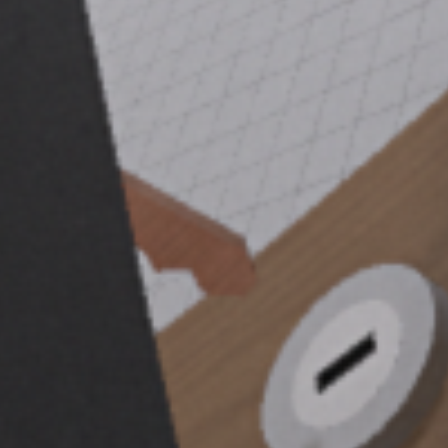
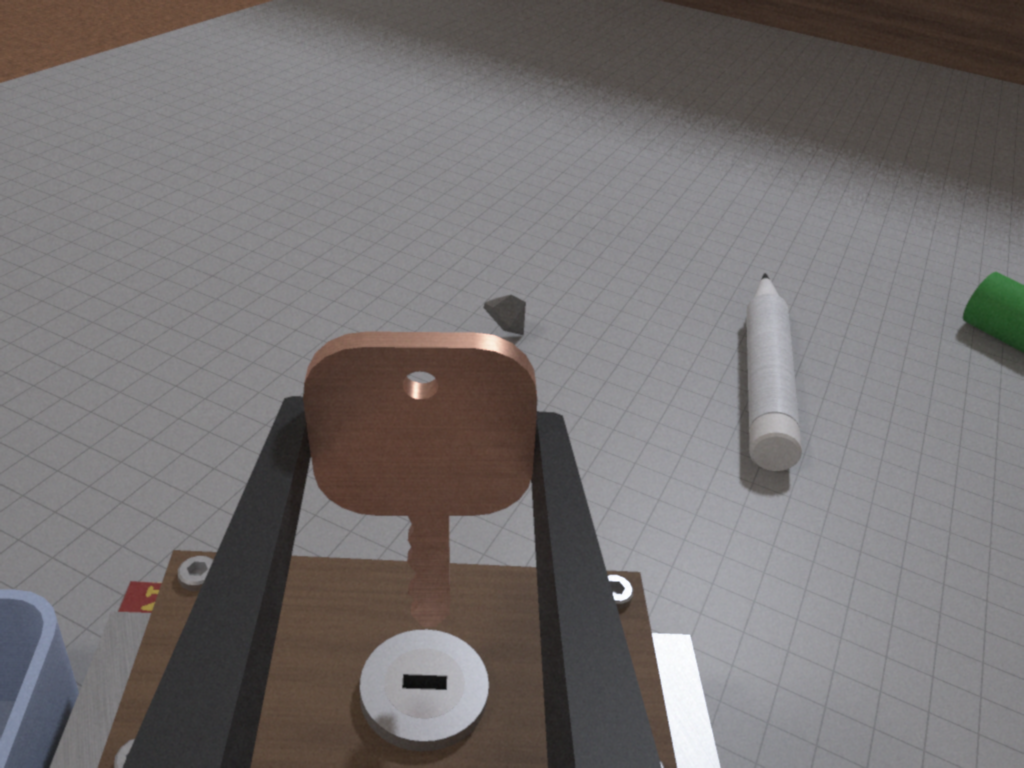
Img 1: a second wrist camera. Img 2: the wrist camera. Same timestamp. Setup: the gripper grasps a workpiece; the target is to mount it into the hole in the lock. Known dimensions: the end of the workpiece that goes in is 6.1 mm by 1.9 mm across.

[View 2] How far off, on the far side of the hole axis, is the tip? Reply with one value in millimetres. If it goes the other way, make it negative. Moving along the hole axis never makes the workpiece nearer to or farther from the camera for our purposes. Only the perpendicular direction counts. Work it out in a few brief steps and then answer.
View 2: tip at [429, 621], hole at [424, 682]
View 1: tip at [249, 282], hole at [345, 363]
Let g be the gap along the axis, d the offset away from view 2's camera, and s the offset to the right in view 2
s ≈ -0.1 mm
In view 2 it looks 8.4 mm out along the axis: 0.57 g + 0.82 d = 8.4
In view 1 it looks 10.2 mm out along the axis: 0.82 g + 0.48 d - 0.3 s = 10.2
Solving: g = 10.8 mm, d = 2.7 mm
Answer: +2.7
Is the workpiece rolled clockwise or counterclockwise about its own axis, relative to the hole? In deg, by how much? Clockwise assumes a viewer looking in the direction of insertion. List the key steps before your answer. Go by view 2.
Across its tip, its midline runs from [423, 621] to [435, 621]
Matched to the hole, that would run from [423, 621] to [435, 621]
So it's rolled about 0°
Answer: 0°
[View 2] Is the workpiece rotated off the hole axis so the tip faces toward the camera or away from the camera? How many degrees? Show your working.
If it were straight, the workpiece would be seen about 38° from end-on
It's seen about 37° from end-on
Its back end leans 38 - 37 = 1° toward the camera, so its tip points away from the camera
Answer: Away, 1°
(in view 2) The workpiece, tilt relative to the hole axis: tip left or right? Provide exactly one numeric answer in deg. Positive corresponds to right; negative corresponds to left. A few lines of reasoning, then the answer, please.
Tip at [429, 621]
50 mm back along its center line: [420, 345]
If it were straight, that would be at [453, 340]
The difference has a component of 32.4 px left
At about 8.94 px/mm, that's 32.4 / 8.94 = 3.6 mm
Its back end leans asin(3.6 / 50) = 4° that way, so its tip points right
Answer: +4
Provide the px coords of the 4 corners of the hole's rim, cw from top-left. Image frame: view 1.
[314, 375], [373, 330], [377, 350], [318, 396]
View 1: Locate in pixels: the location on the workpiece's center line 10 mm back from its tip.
[151, 229]
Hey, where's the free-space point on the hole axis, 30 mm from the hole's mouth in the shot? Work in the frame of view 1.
[67, 183]
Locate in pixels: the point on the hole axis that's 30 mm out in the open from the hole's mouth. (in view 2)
[436, 545]
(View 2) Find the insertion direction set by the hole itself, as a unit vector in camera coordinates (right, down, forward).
[-0.11, 0.79, 0.60]
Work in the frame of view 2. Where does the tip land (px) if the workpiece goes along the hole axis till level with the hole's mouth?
[425, 666]
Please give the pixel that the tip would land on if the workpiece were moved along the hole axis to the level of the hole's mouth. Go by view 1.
[341, 340]
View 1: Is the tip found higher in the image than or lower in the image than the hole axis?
Higher
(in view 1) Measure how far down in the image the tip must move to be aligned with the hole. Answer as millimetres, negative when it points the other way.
+1.4
